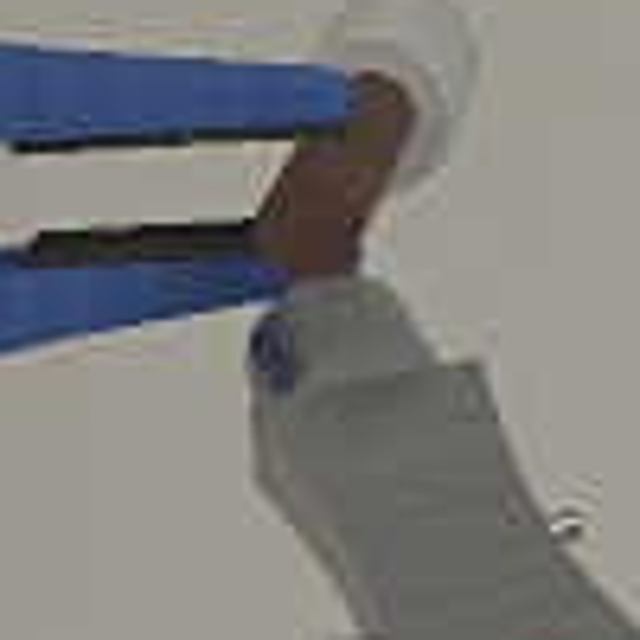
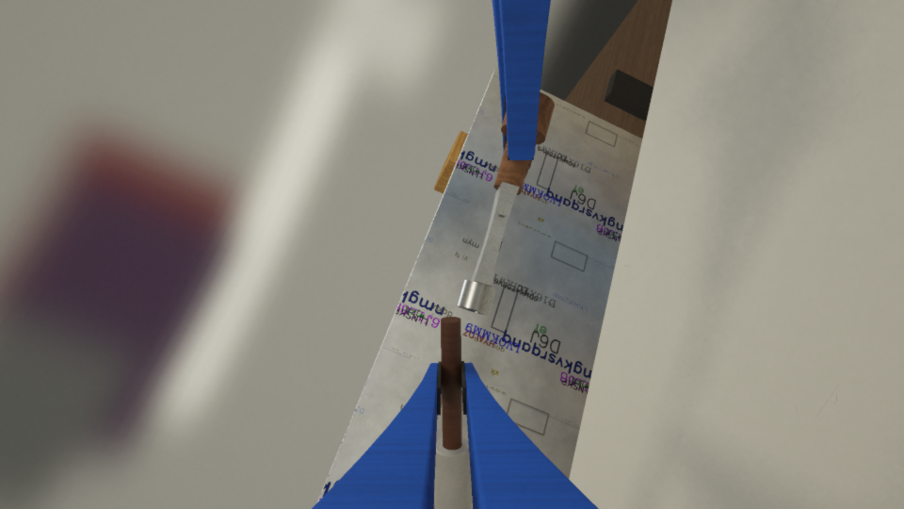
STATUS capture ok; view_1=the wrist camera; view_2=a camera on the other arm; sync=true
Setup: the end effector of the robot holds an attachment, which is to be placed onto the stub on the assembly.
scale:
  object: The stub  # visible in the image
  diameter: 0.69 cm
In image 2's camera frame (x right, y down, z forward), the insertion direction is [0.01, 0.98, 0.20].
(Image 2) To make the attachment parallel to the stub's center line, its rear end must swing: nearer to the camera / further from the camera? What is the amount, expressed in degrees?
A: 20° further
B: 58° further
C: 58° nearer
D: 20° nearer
D
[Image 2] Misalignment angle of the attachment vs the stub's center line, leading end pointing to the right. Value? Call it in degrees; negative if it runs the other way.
-17
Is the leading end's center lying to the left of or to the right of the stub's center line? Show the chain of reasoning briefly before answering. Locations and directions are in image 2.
Leading end at (472, 311), stub at (450, 319)
Gap along the axis ≈ 2.5 mm
Pushed straight on, it lands at (472, 318)
Its miss has a component of 22.0 px to the right
Scale that way ≈ 2.98 px/mm
Offset = 22.0 / 2.98 = 7.4 mm
Answer: Right
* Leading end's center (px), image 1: (330, 350)
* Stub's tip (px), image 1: (307, 229)
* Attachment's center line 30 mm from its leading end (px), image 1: (467, 600)
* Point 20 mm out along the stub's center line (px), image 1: (271, 294)
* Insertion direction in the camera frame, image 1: [0.00, -0.13, 0.99]
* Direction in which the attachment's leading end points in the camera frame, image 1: [-0.34, -0.39, 0.86]
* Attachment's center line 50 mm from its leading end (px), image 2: (511, 173)
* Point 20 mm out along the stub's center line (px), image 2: (450, 261)
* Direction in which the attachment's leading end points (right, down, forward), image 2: [-0.28, 0.95, -0.14]
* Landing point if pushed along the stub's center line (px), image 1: (333, 341)
